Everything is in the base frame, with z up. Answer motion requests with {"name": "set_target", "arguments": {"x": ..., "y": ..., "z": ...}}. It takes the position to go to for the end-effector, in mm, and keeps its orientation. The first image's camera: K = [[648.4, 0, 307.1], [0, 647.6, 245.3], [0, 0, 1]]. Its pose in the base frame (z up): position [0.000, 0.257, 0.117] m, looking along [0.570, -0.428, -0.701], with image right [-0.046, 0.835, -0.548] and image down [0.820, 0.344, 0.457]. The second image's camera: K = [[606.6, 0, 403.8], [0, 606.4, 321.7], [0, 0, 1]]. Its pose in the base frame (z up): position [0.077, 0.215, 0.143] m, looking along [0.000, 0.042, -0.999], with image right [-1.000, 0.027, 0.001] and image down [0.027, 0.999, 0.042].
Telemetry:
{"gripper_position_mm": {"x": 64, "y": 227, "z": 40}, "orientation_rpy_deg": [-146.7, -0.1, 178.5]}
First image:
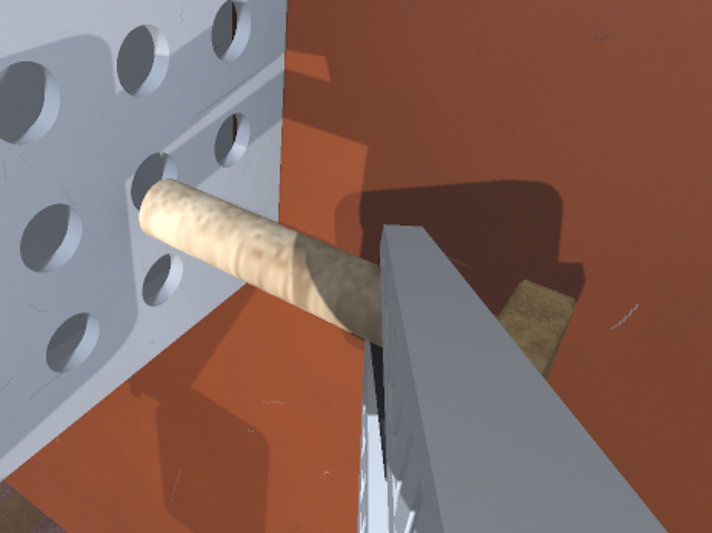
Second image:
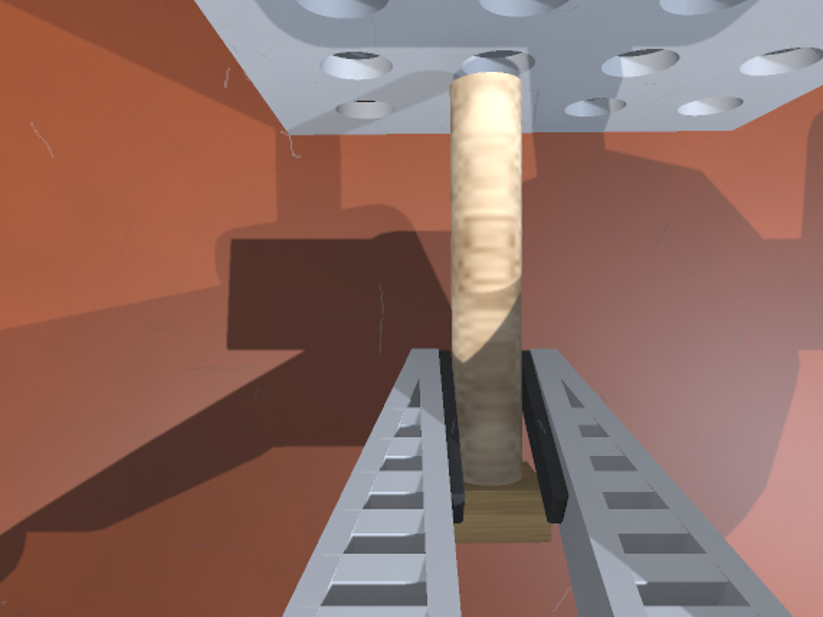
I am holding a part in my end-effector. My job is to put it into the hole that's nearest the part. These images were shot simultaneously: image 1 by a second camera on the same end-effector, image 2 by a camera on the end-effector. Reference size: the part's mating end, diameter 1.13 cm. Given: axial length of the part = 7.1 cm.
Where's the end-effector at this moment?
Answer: {"x": 64, "y": 227, "z": 40}

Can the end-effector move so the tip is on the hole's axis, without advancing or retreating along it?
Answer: {"name": "set_target", "arguments": {"x": 62, "y": 227, "z": 37}}
